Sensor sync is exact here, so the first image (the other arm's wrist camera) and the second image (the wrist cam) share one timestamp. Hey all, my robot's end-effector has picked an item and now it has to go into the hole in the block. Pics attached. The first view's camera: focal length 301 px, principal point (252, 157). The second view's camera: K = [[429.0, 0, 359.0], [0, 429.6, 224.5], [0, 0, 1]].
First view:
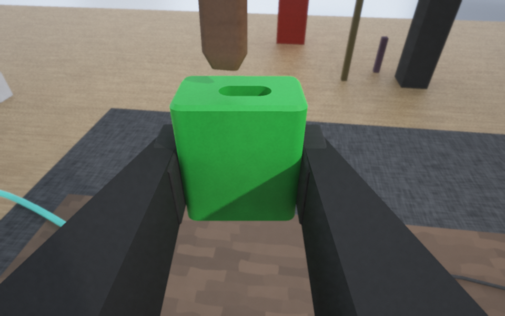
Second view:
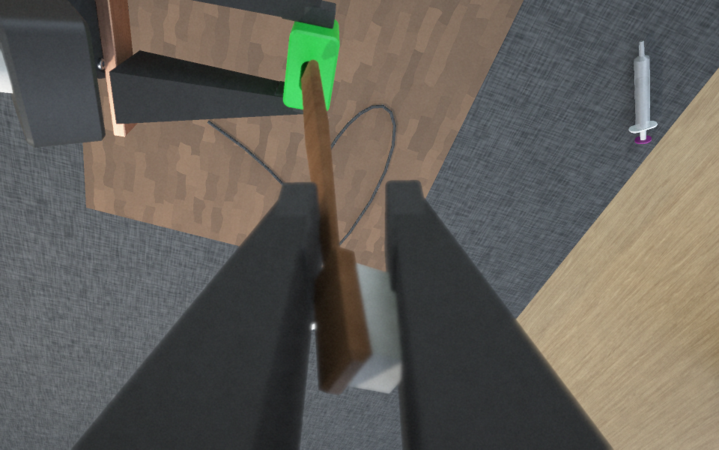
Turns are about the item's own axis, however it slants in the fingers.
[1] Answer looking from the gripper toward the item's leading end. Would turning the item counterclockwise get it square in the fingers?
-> yes
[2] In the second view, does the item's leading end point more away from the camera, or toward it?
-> away
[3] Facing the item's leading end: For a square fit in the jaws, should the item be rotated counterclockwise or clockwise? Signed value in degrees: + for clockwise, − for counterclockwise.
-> 29.3
